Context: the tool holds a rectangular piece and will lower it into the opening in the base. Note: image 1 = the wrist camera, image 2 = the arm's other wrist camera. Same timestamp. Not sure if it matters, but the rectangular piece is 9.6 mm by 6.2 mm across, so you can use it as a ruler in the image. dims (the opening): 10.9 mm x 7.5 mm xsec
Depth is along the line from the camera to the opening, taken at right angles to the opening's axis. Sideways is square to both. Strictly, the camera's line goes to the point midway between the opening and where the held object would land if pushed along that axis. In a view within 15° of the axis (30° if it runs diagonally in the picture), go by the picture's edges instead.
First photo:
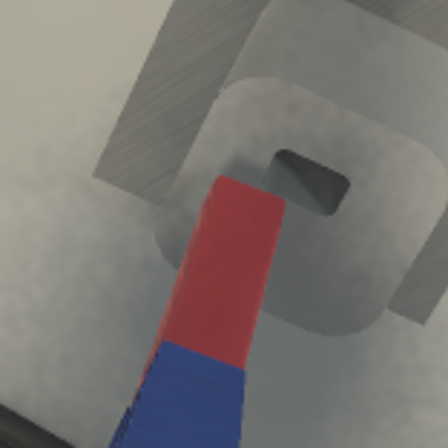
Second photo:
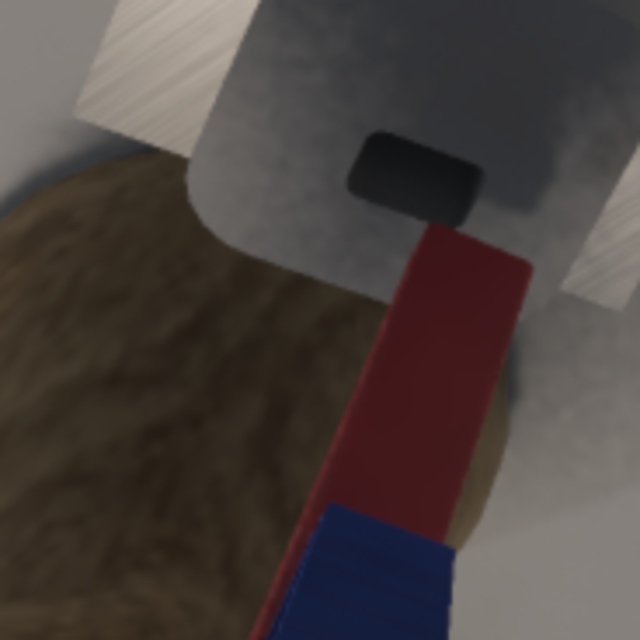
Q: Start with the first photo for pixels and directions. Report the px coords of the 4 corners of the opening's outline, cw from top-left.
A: (279, 145), (354, 179), (331, 220), (257, 186)
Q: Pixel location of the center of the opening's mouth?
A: (305, 183)
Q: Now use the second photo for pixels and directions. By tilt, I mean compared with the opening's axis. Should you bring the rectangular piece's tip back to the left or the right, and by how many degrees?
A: The left, 5.1°
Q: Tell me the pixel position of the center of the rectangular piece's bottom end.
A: (470, 268)
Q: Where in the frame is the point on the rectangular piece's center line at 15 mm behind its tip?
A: (415, 414)
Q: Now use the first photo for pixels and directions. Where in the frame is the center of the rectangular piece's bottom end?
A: (244, 205)
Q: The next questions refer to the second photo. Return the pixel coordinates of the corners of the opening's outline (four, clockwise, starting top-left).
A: (371, 126), (492, 170), (459, 234), (339, 191)
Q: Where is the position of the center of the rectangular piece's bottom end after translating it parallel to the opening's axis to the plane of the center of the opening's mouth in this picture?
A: (486, 203)
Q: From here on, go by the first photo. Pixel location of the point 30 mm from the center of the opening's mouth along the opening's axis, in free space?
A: (236, 367)
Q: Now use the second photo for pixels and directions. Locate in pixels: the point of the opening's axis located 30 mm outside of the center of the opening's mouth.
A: (327, 469)
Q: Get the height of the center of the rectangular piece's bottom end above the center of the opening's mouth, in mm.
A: 7.8
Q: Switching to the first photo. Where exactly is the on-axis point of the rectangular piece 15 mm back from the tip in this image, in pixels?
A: (216, 294)
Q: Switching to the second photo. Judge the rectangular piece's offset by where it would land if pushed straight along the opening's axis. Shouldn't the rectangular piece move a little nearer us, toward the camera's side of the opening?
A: Yes
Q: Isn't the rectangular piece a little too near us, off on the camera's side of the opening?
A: No
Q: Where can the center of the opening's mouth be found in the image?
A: (416, 180)
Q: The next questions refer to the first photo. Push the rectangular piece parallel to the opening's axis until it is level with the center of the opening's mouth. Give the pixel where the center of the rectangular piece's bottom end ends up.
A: (261, 165)
